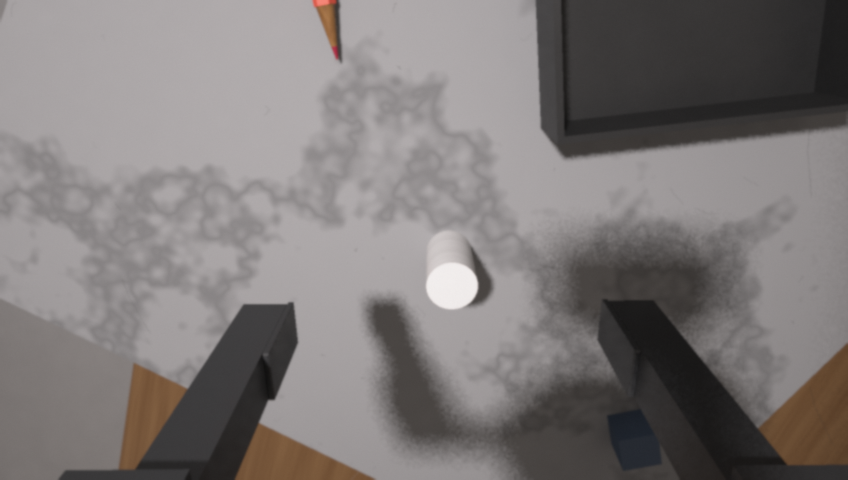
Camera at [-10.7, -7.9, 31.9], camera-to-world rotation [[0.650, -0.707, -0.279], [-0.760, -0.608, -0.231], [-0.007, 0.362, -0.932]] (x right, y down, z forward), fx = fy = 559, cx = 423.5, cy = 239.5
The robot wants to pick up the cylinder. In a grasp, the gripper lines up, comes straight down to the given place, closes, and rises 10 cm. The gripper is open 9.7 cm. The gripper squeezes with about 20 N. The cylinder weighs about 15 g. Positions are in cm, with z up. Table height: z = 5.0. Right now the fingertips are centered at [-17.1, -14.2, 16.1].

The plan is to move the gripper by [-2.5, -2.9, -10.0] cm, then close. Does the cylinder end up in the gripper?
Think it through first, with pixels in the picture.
Open fingertips: [357, 289] and [546, 287]
Their height above the table: 1.1 cm
Way in: clear.
The fingers overlap it by 3.1 cm from their tips.
They only catch its edge, so the first finger pushes it aside.
Answer: No.

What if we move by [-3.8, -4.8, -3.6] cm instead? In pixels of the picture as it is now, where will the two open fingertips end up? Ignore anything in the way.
[354, 404] and [584, 402]

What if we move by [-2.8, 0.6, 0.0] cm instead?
[233, 368] and [524, 365]

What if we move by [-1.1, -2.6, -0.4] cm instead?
[339, 380] and [622, 378]

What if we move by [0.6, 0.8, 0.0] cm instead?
[286, 295] and [594, 292]

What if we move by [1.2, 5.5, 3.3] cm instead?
[106, 225] and [515, 220]

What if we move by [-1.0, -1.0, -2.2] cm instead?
[317, 326] and [582, 323]

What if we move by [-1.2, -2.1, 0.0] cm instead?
[325, 380] and [615, 377]
